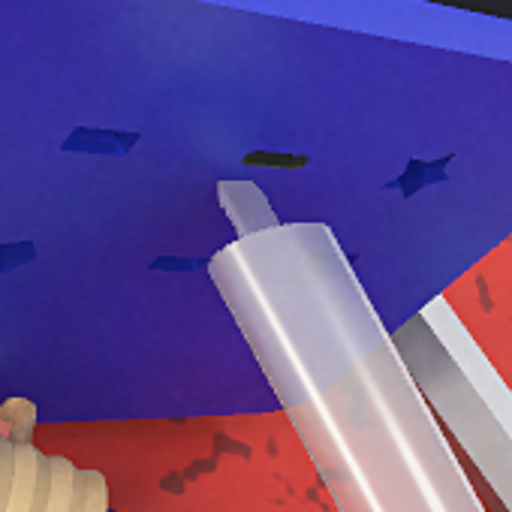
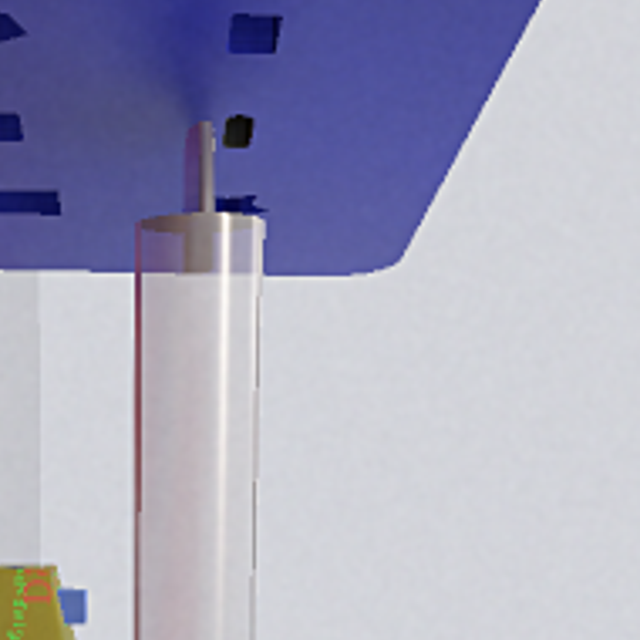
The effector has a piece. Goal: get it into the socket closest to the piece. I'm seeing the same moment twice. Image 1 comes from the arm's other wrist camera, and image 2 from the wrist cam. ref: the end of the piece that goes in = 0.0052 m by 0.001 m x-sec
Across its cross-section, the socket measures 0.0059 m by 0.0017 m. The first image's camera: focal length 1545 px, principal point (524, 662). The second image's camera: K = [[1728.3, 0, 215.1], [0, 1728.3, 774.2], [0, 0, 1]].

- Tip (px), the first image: (234, 183)
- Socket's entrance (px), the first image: (275, 160)
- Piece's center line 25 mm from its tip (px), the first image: (391, 469)
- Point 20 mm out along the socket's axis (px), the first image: (365, 395)
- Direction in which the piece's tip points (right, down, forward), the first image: [-0.48, -0.88, 0.00]
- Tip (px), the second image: (199, 126)
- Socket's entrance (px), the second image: (238, 132)
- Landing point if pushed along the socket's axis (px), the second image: (199, 117)
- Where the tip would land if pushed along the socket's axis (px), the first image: (231, 177)

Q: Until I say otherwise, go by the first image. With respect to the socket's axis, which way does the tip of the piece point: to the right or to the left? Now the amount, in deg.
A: Left, 7.9°

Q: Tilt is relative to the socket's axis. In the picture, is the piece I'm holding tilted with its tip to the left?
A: Yes

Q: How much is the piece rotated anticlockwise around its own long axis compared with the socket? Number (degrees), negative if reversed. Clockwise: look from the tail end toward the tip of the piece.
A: -11.4

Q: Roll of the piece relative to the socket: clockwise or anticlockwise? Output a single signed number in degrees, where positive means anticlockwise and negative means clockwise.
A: -11.4

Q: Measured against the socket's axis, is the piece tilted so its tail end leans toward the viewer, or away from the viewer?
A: Away
